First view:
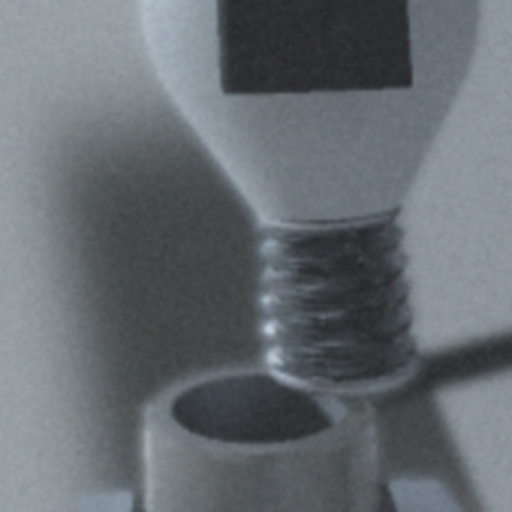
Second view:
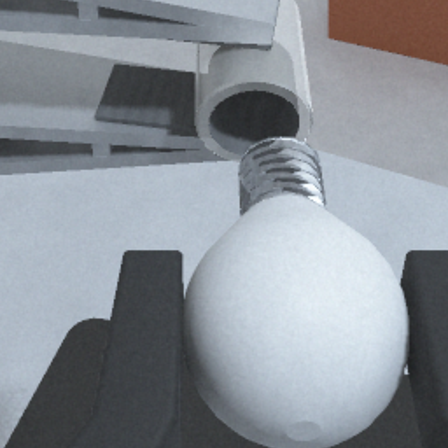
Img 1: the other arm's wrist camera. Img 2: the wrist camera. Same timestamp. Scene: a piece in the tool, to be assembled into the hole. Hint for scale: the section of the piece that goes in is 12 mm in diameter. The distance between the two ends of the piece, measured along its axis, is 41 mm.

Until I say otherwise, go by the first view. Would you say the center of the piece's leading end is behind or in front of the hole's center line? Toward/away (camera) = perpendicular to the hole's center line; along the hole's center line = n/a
behind

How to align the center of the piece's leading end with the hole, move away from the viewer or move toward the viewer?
toward

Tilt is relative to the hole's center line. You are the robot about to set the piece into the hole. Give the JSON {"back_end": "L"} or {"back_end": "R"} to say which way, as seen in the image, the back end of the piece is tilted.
{"back_end": "L"}

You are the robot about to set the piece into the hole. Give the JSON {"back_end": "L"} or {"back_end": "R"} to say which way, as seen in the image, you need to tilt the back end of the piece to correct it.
{"back_end": "R"}
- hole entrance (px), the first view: (257, 406)
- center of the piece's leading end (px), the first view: (344, 368)
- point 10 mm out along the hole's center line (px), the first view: (250, 258)
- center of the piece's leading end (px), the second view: (279, 164)
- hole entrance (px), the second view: (254, 124)
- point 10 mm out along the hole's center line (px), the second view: (257, 177)
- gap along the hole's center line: 1.0 mm
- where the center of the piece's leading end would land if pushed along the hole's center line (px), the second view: (278, 159)
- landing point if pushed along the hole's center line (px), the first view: (345, 382)
